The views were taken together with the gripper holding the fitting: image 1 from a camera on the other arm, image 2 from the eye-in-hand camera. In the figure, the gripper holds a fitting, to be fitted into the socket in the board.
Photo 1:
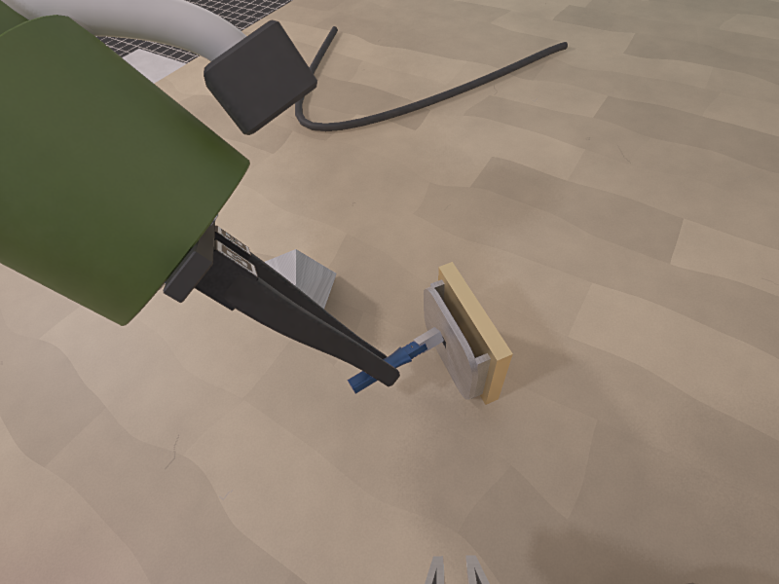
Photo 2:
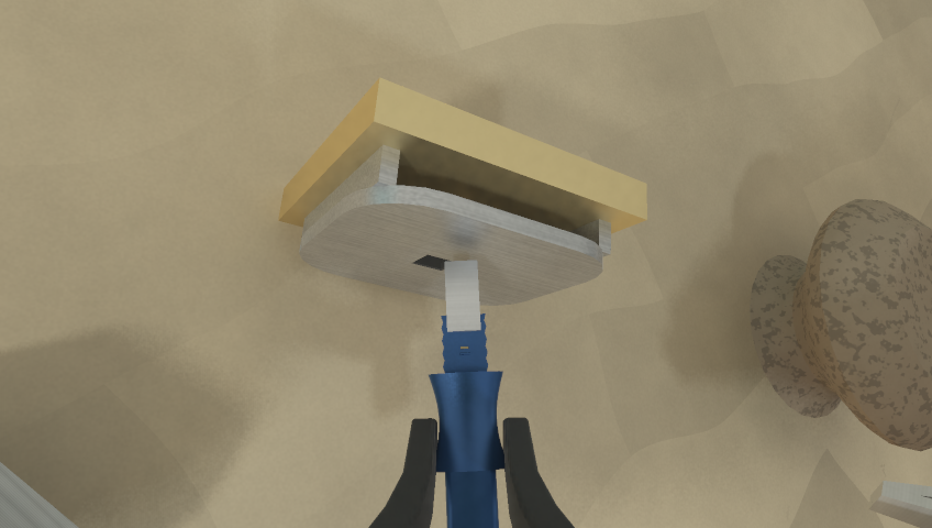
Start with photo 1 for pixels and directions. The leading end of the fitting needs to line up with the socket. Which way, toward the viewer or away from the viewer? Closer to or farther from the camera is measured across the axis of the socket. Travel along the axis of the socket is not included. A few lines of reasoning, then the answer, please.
Photo 1: leading end at x=439, y=333, socket at x=443, y=340
Photo 2: leading end at x=460, y=264, socket at x=434, y=263
Let g be the gap along the axis, d the offset away from photo 1's camera, and s the offset downward in photo 1
s ≈ -3.8 mm
In photo 1 it looks 0.4 mm out along the axis: 0.97 g + 0.23 d = 0.4
In photo 2 it looks 4.7 mm across the axis (right is positive): -0.81 d + 0.59 s = 4.7
Solving: g = 2.4 mm, d = -8.6 mm
Answer: away

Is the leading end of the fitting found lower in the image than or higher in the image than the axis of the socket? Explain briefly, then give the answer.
Leading end at x=439, y=333, socket at x=443, y=340
Gap along the axis ≈ 2.4 mm
Pushed straight in, it lands at x=443, y=331
Its miss has a component of 7.7 px toward the top of the picture
Scale that way ≈ 2.03 px/mm
Offset = 7.7 / 2.03 = 3.8 mm
Answer: higher

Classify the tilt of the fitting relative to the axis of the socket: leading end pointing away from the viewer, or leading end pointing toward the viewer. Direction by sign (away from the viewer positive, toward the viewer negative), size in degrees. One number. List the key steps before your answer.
If it were straight, the fitting would be seen about 77° from end-on
It's seen about 74° from end-on
Its rear end leans 77 - 74 = 3° toward the viewer, so its leading end points away from the viewer
Answer: 3

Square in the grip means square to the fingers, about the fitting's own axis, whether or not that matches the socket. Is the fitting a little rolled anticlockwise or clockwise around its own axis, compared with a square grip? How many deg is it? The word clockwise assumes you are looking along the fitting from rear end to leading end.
1° clockwise

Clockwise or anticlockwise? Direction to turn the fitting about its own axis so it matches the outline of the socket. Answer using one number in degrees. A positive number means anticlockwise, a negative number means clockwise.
-31

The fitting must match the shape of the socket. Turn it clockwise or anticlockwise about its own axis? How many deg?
31° clockwise
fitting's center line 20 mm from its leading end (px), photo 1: x=404, y=354
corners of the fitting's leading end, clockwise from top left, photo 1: x=434, y=326, x=440, y=331, x=444, y=340, x=438, y=336
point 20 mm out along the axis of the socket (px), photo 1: x=406, y=355
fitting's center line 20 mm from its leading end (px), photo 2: x=465, y=375
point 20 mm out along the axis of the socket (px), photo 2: x=425, y=365
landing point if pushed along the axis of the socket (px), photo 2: x=461, y=251
